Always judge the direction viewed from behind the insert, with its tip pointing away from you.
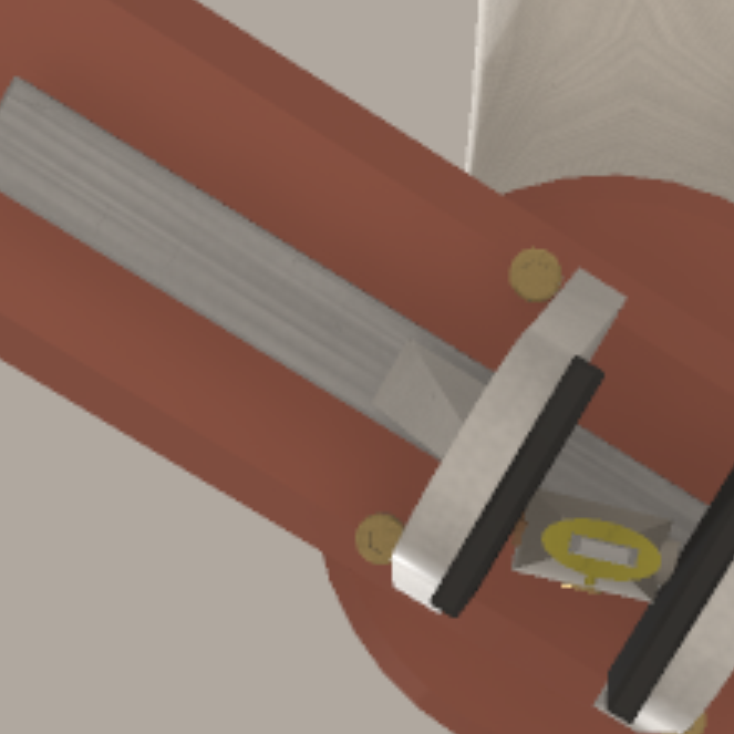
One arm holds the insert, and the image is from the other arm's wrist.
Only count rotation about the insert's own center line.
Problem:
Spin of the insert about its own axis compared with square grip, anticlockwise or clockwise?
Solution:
Clockwise
